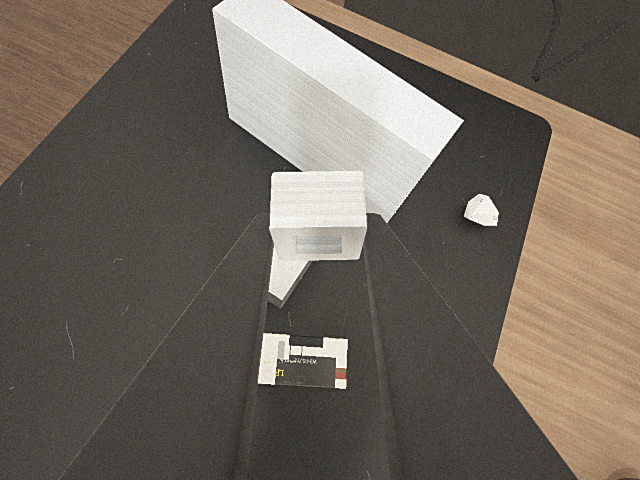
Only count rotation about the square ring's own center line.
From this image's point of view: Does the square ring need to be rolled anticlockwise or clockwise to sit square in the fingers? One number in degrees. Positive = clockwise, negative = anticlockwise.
0.5

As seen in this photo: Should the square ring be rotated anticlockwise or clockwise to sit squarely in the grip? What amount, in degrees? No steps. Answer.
clockwise, 0.5°

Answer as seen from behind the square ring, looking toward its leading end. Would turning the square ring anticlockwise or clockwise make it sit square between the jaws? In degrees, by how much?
clockwise, 0.5°
